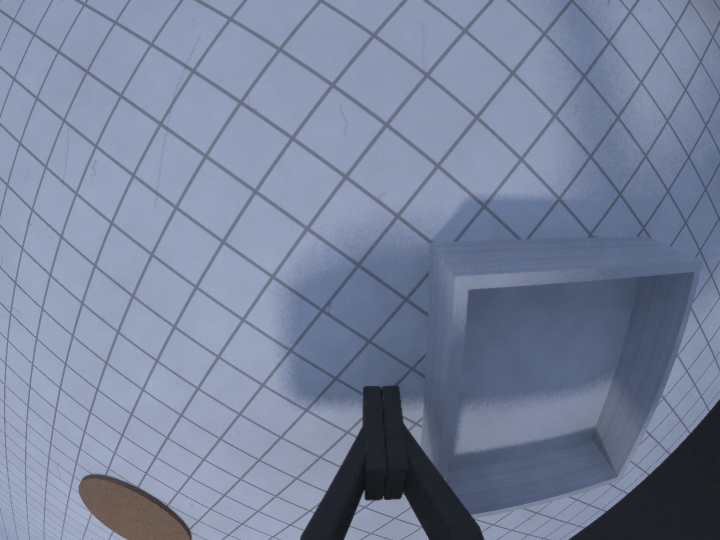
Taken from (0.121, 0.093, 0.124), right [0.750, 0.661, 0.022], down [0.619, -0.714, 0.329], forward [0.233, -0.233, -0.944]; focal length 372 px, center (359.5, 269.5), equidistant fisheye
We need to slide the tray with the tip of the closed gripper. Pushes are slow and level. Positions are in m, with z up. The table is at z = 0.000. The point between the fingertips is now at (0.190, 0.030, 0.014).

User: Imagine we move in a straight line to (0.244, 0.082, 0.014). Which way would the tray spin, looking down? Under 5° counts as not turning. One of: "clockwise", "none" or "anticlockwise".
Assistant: none
